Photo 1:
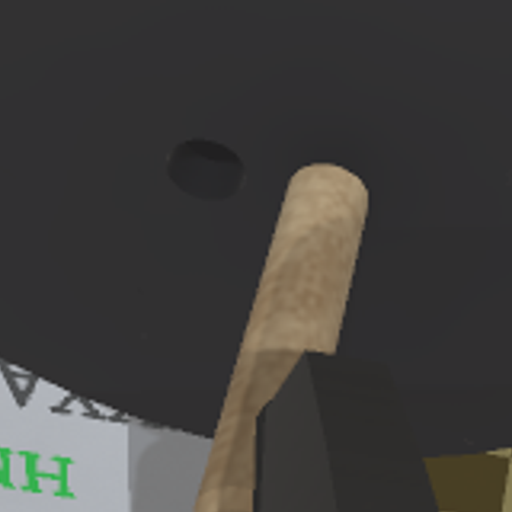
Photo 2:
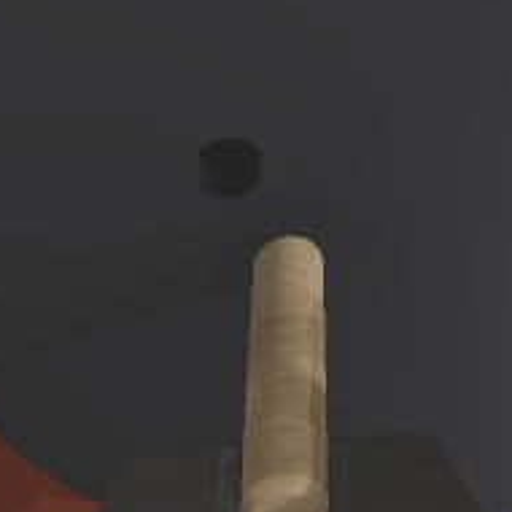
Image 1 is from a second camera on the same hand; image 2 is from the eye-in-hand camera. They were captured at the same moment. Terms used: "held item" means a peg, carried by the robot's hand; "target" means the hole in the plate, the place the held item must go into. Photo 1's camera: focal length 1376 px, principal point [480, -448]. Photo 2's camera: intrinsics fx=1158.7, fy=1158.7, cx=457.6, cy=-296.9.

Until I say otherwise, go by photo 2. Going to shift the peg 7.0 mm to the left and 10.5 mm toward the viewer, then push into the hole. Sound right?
Yes. It's already straight, so go ahead.
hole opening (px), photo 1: [205, 170]
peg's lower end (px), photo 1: [330, 187]
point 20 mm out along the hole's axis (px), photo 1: [139, 364]
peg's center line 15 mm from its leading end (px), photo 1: [292, 331]
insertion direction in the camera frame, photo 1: [0.09, -0.39, 0.92]
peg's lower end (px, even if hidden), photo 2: [288, 259]
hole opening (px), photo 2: [229, 168]
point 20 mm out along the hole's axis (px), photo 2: [216, 307]
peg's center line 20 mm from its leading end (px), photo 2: [286, 408]
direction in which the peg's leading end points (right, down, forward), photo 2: [-0.13, -0.25, 0.96]
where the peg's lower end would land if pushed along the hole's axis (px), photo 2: [288, 246]
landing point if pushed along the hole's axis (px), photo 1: [334, 170]
